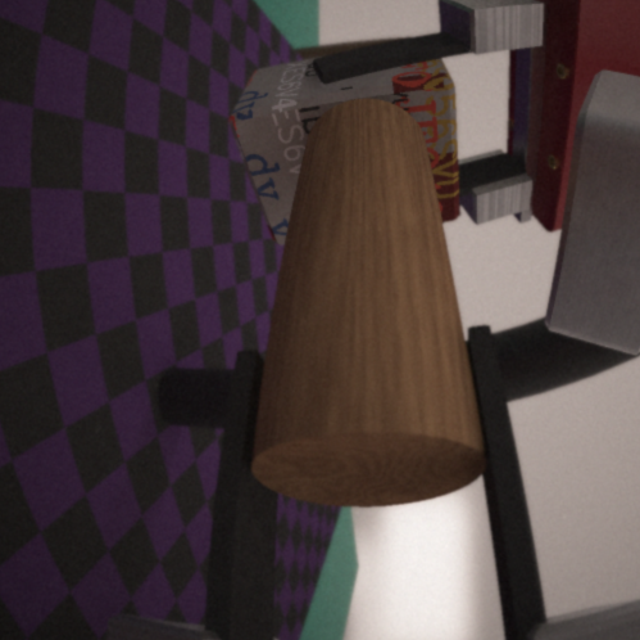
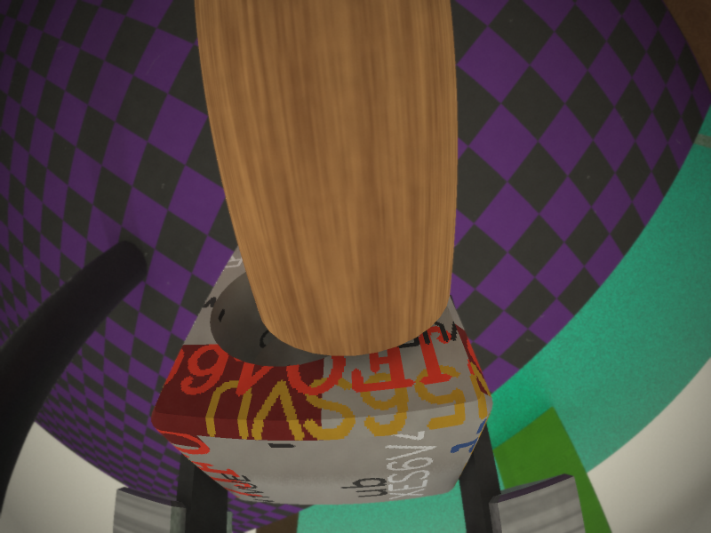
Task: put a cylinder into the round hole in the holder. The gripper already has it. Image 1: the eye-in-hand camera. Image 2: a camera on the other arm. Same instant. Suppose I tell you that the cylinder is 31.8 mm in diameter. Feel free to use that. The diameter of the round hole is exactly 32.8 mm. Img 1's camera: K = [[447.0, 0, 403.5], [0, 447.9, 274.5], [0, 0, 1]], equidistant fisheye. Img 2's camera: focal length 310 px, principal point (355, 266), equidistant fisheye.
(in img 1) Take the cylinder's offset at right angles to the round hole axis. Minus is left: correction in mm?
-0.7 mm
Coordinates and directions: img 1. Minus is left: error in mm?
0.7 mm
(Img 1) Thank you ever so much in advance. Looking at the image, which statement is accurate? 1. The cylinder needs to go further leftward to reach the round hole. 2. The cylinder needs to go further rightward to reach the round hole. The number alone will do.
1
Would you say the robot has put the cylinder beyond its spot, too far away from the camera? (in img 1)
No
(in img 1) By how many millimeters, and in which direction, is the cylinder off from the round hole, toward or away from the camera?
10.7 mm toward the camera
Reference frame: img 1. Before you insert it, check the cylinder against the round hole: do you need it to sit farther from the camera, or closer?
Farther
